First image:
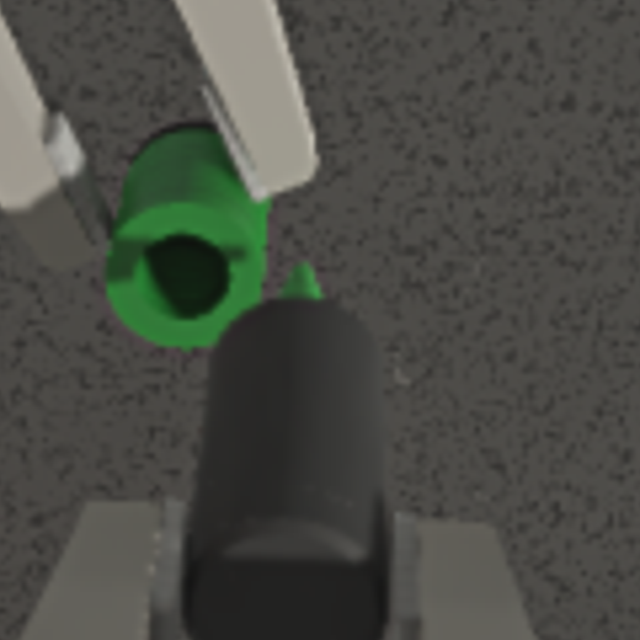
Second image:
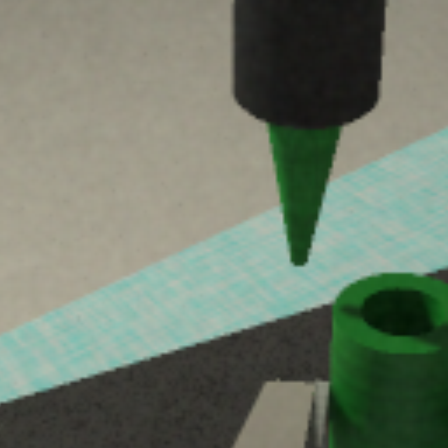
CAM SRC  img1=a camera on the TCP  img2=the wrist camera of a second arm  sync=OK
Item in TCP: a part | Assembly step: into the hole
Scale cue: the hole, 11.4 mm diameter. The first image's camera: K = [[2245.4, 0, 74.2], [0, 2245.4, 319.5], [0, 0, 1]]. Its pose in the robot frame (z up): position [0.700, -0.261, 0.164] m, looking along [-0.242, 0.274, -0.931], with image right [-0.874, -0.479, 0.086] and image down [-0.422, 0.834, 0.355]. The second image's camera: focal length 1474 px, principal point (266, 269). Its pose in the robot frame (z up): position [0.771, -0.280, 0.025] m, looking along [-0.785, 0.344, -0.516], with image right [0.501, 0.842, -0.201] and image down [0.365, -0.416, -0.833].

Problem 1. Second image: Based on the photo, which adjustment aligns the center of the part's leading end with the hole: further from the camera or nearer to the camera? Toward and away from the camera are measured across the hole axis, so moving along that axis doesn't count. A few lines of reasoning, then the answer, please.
The second image: tip at (298, 261), hole at (402, 311)
The first image: tip at (301, 271), hole at (183, 276)
Let g be the gap along the axis, d the offset away from the second image's camera, and s the offset to the right in the second image
s ≈ -14.2 mm
In the second image it looks 5.9 mm out along the axis: 0.81 g + 0.58 d + 0.03 s = 5.9
In the first image it looks 13.4 mm across the axis (right is positive): 0.55 d - 0.84 s = 13.4
Solving: g = 5.9 mm, d = 2.7 mm
So: Nearer
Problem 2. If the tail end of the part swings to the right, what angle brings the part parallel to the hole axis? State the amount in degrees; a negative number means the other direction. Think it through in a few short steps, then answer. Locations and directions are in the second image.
Tip at (298, 261)
30 mm back along its center line: (307, 57)
If it were straight, that would be at (301, 60)
The difference has a component of 5.3 px to the right
At about 8.05 px/mm, that's 5.3 / 8.05 = 0.7 mm
Its tail end leans asin(0.7 / 30) = 1° that way, so its tip points to the left
So: -1
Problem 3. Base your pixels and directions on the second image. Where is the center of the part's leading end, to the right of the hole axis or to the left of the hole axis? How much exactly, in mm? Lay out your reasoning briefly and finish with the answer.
Tip at (298, 261), hole at (402, 311)
Gap along the axis ≈ 5.6 mm
Pushed straight in, it lands at (298, 295)
Its miss has a component of 104.5 px to the left
Scale that way ≈ 7.35 px/mm
Offset = 104.5 / 7.35 = 14.2 mm
So: Left, 14.2 mm
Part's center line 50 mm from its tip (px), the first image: (290, 496)
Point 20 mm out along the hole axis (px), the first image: (172, 348)
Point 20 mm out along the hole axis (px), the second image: (410, 184)
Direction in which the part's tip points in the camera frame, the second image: [-0.02, 0.85, 0.53]
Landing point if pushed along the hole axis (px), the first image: (302, 252)
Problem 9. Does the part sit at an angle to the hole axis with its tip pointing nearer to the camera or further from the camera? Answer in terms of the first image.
Nearer
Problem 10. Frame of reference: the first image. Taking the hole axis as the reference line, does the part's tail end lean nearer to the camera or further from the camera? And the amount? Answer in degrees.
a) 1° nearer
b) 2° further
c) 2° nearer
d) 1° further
b
